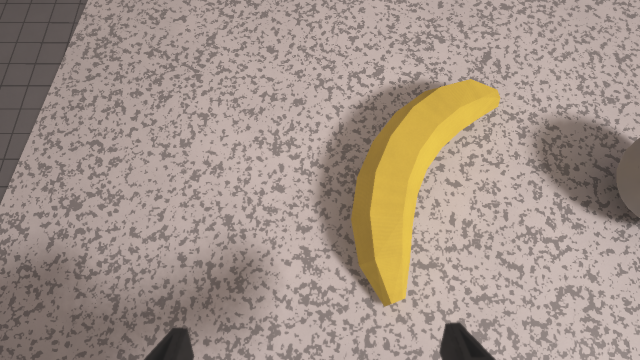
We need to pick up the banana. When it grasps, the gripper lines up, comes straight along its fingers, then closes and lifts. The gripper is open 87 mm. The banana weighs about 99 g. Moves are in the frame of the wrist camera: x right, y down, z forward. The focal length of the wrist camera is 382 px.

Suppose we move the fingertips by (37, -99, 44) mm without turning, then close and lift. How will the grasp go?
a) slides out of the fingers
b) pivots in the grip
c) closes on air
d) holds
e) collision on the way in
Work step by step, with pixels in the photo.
Open fingertips: (304, 86) and (492, 84)
Their height above the table: 73 mm
Way in: clear.
Between the pads: nothing. They close 49 mm to the side of it.
Answer: c
